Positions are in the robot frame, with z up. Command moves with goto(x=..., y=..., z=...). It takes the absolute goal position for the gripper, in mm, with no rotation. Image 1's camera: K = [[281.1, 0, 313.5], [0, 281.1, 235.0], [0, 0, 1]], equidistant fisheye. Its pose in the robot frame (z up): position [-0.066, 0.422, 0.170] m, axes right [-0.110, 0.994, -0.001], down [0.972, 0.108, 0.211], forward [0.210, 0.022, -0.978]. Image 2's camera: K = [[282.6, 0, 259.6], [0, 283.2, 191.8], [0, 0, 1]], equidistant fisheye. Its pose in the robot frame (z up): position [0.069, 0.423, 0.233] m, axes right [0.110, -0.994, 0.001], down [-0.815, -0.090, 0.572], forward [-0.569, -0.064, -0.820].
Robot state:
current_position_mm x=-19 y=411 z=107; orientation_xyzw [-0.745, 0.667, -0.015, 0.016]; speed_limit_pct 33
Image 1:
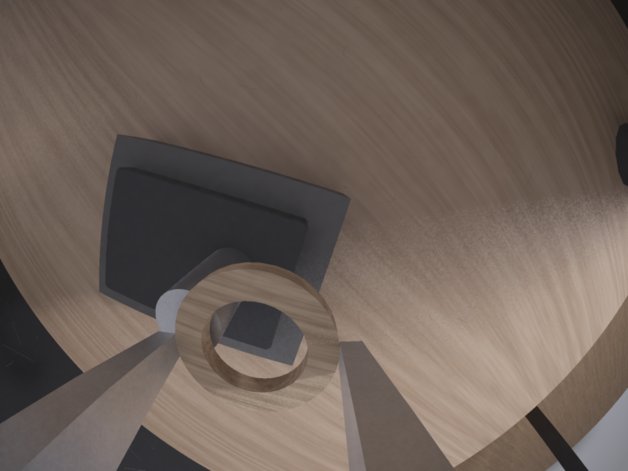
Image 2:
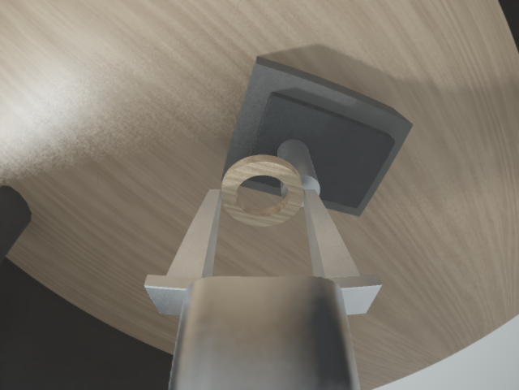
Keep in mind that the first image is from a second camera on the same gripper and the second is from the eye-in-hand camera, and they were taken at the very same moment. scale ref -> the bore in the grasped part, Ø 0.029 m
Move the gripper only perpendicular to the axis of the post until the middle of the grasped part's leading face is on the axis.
goto(x=-19, y=389, z=107)

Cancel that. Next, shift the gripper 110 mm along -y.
goto(x=-19, y=301, z=107)
